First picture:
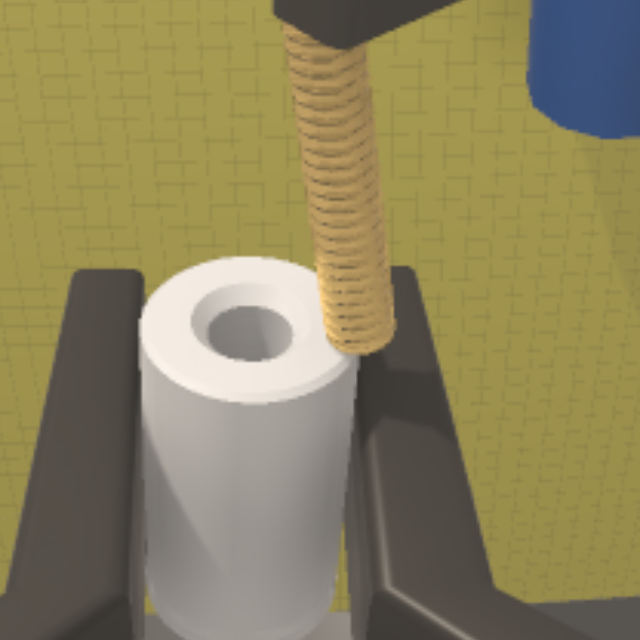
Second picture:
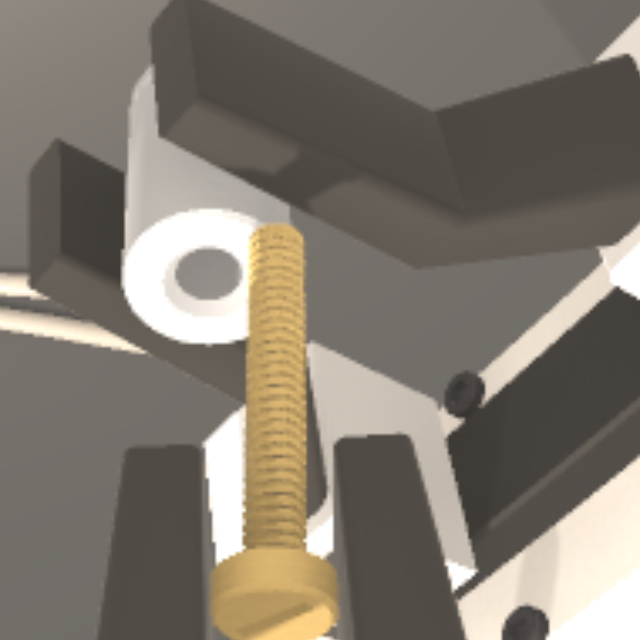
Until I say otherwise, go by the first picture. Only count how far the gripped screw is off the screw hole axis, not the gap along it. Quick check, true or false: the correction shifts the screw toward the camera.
False
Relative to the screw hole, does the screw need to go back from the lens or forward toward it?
Back from the lens, 0.8 mm.
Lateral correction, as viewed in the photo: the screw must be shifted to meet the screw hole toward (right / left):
Left
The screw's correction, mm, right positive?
-6.1 mm
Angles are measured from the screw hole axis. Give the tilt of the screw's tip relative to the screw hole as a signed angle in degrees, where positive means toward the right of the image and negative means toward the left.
+9°
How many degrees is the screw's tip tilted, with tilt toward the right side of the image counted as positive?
9°
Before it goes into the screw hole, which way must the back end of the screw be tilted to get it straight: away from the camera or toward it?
The back end must be tilted 4° away from the camera.
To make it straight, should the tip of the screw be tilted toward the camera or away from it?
The tip should be tilted 4° toward the camera.
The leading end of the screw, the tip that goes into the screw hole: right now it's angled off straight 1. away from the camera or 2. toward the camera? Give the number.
1
